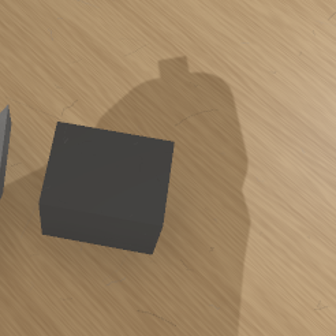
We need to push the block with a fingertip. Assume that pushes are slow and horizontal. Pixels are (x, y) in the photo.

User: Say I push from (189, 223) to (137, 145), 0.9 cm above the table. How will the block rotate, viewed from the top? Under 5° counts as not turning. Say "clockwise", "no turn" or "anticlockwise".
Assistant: anticlockwise

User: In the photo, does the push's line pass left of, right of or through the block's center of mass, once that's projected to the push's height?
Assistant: Right of it

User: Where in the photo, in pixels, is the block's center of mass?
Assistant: (105, 189)

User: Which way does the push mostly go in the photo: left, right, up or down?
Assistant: up
